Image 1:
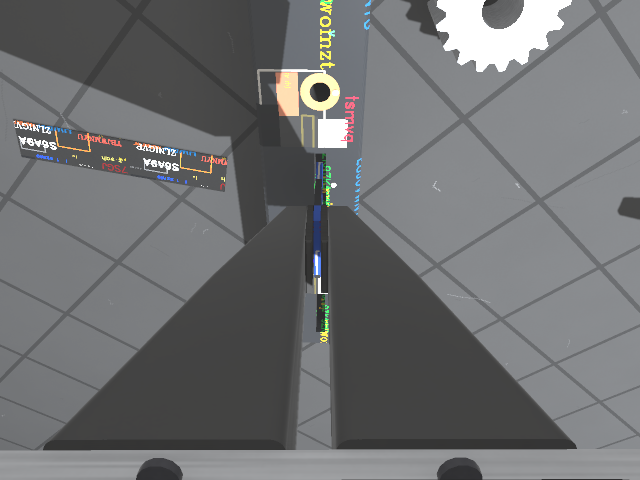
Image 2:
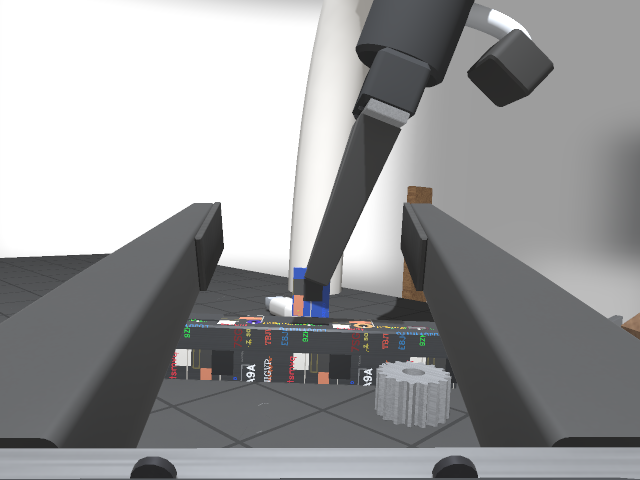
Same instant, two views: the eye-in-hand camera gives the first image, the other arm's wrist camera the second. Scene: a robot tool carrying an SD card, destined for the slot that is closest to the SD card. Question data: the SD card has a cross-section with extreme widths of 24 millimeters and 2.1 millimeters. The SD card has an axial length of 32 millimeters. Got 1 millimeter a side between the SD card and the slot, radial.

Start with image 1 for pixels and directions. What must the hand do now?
It's lined up and straight, so guide it straight in.
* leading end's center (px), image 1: x=319, y=190
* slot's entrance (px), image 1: x=320, y=184
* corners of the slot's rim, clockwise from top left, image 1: x=314, y=153, x=326, y=153, x=325, y=212, x=314, y=212
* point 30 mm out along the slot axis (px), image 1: x=317, y=238
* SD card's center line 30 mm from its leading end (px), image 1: x=317, y=246
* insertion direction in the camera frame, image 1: [0.02, -0.66, 0.75]
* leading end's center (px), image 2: x=310, y=316
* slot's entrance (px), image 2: x=308, y=323
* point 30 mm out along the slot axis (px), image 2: x=310, y=278
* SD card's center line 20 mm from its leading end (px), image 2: x=311, y=286
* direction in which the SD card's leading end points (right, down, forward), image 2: [-0.04, 1.00, 0.07]
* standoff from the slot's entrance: 4.6 mm
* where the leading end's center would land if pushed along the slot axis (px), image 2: x=310, y=323
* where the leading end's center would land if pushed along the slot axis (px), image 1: x=320, y=182
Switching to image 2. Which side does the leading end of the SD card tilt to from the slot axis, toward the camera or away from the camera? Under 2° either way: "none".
none
